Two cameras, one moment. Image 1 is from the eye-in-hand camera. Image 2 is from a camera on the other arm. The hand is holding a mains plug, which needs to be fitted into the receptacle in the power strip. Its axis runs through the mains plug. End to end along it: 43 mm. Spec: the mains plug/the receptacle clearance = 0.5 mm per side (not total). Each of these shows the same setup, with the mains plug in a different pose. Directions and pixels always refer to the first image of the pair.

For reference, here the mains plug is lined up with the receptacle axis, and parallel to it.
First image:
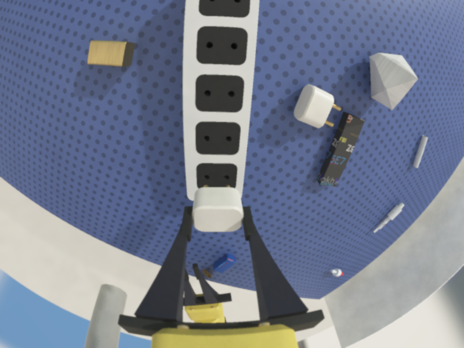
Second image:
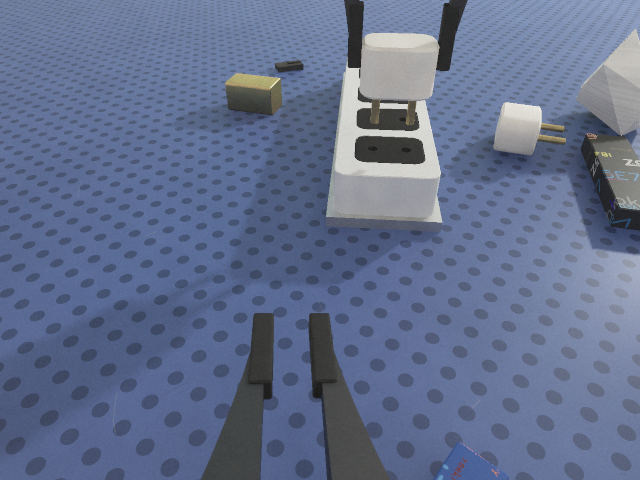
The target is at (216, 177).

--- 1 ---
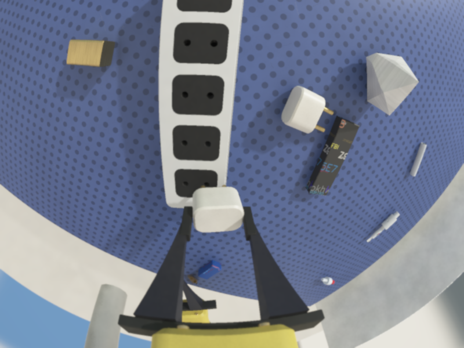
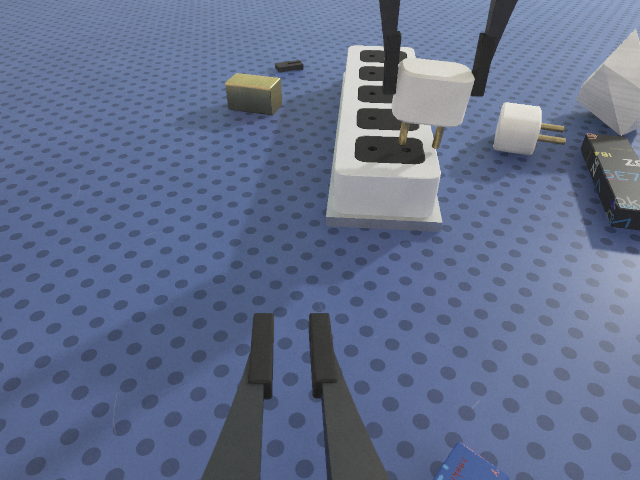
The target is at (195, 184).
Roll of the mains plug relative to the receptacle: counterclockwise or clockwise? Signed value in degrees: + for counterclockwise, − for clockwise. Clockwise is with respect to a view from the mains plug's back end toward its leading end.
2
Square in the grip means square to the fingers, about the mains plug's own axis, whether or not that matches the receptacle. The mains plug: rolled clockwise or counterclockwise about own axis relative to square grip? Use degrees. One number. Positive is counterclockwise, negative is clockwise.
0
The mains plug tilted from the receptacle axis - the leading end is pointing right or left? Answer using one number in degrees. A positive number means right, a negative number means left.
-5
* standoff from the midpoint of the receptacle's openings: 2.9 mm

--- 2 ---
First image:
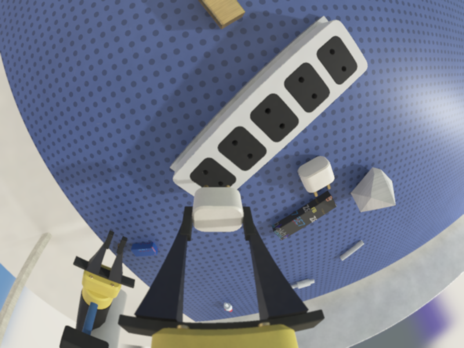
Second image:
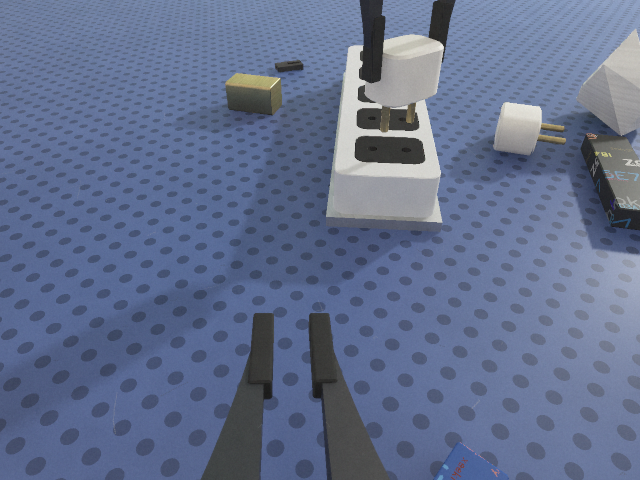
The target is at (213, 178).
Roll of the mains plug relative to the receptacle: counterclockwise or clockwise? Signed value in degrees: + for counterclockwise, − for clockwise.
40
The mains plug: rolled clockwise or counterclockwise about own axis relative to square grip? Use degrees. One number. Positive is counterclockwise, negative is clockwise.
0
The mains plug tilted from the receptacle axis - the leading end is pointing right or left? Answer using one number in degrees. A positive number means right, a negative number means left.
0
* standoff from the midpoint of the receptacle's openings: 13.1 mm
